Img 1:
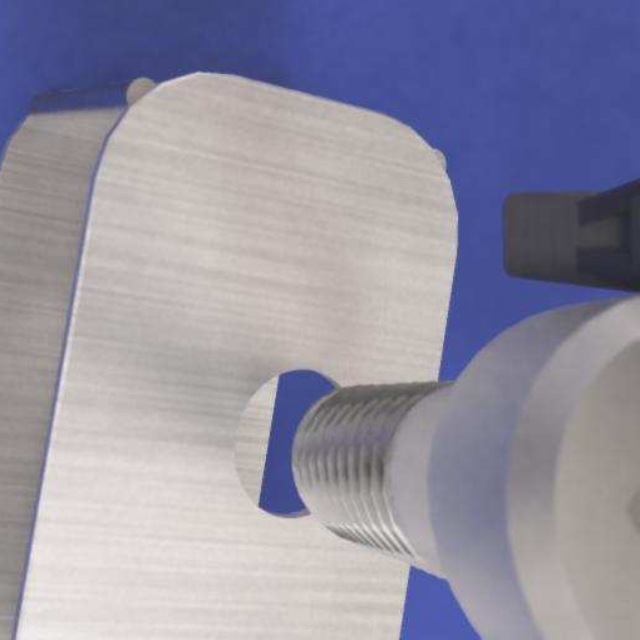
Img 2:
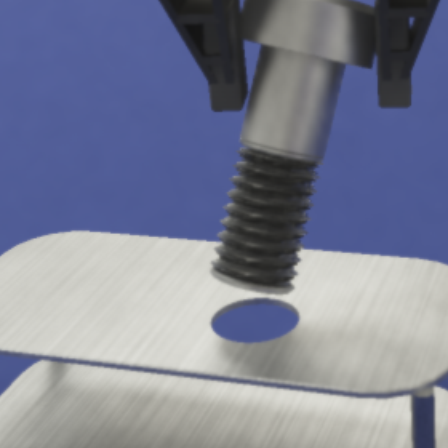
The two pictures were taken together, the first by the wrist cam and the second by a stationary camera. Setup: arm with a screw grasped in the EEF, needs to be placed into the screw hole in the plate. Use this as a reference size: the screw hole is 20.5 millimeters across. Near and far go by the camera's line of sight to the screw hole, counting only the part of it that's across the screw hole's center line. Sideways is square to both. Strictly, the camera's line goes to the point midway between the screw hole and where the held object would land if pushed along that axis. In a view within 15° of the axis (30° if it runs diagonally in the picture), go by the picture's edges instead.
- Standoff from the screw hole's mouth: 11 mm
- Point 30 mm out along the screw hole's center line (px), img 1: [471, 520]
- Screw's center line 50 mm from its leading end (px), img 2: [301, 65]

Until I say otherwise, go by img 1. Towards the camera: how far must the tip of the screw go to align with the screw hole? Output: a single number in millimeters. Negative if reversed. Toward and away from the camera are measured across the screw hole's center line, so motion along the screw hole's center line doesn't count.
2

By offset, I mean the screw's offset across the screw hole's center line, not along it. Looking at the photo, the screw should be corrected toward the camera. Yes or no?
Yes

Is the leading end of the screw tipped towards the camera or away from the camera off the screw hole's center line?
Away

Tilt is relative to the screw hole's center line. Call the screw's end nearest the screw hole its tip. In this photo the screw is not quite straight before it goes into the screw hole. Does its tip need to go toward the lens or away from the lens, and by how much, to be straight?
Toward the lens, 23°
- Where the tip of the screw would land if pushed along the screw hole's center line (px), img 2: [254, 324]
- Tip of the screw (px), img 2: [251, 282]

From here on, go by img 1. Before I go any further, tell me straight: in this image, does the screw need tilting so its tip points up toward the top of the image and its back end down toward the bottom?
Yes
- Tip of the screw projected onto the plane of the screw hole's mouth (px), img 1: [311, 440]

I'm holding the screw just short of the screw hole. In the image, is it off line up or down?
up

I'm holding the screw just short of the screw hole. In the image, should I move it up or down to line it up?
down
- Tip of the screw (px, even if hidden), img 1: [364, 463]
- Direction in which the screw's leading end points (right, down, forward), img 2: [-0.23, 0.97, 0.05]
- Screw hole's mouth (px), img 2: [255, 319]
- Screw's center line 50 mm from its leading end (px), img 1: [609, 504]
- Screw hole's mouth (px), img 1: [298, 443]
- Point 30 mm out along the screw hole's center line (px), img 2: [245, 199]

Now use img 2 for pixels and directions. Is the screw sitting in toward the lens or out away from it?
in

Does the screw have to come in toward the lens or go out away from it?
out
